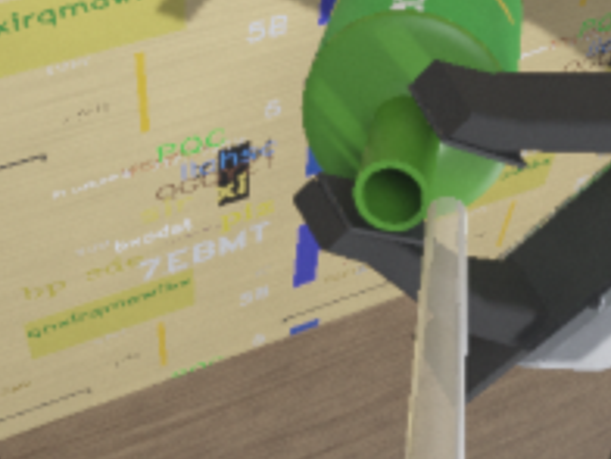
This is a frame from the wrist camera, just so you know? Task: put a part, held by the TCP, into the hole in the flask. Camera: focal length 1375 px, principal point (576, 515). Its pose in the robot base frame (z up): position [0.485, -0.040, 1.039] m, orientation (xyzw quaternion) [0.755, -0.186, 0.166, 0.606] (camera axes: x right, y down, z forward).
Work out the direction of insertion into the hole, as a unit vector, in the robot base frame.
[0.31, -0.64, -0.70]
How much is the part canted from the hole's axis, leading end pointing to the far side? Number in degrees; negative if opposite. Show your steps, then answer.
Leading end at (447, 215)
50 mm back along its center line: (441, 326)
If it were straight, that would be at (425, 366)
The difference has a component of 39.8 px to the near side
At about 5.74 px/mm, that's 39.8 / 5.74 = 6.9 mm
Its rear end leans asin(6.9 / 50) = 8° that way, so its leading end points to the far side
Final answer: 8
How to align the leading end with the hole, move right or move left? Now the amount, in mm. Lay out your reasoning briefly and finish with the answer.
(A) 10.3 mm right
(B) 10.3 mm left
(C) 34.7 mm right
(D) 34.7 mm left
Leading end at (447, 215), hole at (392, 196)
Gap along the axis ≈ 11.9 mm
Pushed straight in, it lands at (451, 186)
Its miss has a component of 56.2 px right
Scale that way ≈ 5.44 px/mm
Offset = 56.2 / 5.44 = 10.3 mm
Final answer: B
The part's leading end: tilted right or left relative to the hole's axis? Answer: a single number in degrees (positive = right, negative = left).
-1
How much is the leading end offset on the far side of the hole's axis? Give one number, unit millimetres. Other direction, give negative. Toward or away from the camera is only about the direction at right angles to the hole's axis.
-4.3
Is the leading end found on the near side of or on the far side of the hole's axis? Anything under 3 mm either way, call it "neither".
Near side
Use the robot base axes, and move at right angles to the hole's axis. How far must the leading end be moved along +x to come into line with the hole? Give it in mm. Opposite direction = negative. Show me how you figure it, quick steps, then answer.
Move right ≈ -10.3 mm, along [0.77, -0.26, 0.58]
Move to the far side ≈ 4.3 mm, along [-0.56, -0.72, 0.41]
x: -10.3 × 0.77 + 4.3 × -0.56 = -10.3 mm
Final answer: -10.3
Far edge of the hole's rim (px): (387, 223)
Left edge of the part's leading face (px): (427, 211)
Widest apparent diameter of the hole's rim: 62 px
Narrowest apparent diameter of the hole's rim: 55 px
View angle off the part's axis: 19°
